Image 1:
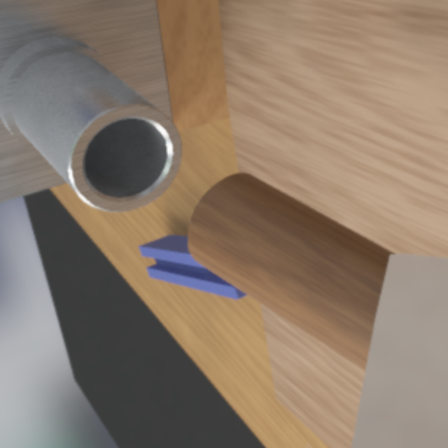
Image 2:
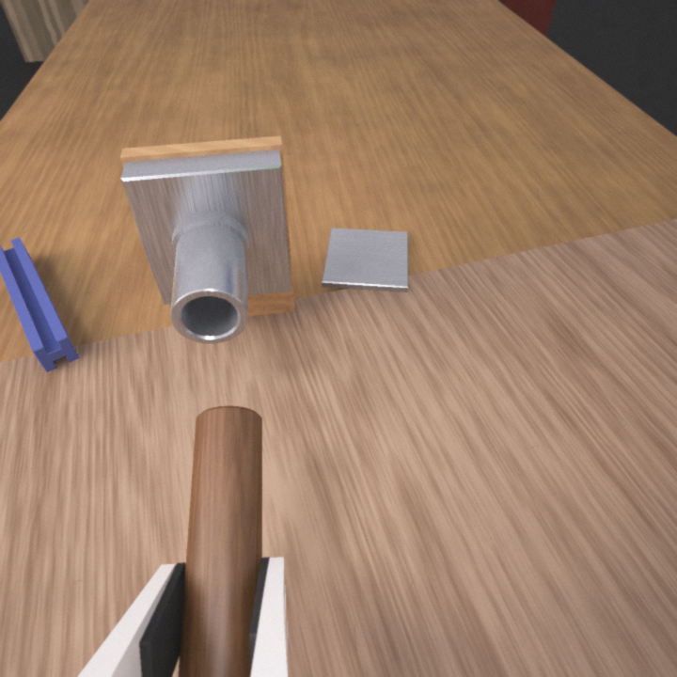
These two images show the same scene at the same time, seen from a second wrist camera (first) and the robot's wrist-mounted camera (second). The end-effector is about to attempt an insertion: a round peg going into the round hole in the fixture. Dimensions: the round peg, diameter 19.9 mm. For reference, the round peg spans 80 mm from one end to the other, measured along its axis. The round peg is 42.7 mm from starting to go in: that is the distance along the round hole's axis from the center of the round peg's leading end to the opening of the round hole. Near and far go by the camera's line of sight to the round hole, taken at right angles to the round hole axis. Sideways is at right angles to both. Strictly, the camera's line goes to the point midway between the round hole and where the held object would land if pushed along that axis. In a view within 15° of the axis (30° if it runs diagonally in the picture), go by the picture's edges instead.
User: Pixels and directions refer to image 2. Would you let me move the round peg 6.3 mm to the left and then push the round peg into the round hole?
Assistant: Not yet. Tilt the round peg's back end 2° to the right and 14° toward the viewer, pivoting on its leading end. Then make that move, and push it straight in.
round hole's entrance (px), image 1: (129, 160)
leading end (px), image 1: (223, 217)
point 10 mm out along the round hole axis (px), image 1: (147, 177)
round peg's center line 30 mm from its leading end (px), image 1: (342, 288)
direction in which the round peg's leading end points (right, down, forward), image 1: [-0.80, -0.43, 0.42]
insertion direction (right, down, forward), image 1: [-0.65, -0.45, 0.61]
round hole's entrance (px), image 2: (209, 318)
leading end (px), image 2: (229, 416)
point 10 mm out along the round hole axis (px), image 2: (209, 338)
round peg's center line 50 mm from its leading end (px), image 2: (223, 601)
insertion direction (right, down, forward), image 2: [-0.14, -0.72, 0.67]
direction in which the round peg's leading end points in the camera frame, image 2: [-0.06, -0.87, 0.49]
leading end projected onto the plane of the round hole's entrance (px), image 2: (227, 318)
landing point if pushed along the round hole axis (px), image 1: (129, 135)
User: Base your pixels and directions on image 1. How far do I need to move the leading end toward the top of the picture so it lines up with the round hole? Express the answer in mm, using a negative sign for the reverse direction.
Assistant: -4.3
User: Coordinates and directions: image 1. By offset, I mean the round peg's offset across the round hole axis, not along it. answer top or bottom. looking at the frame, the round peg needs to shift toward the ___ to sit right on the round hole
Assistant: bottom
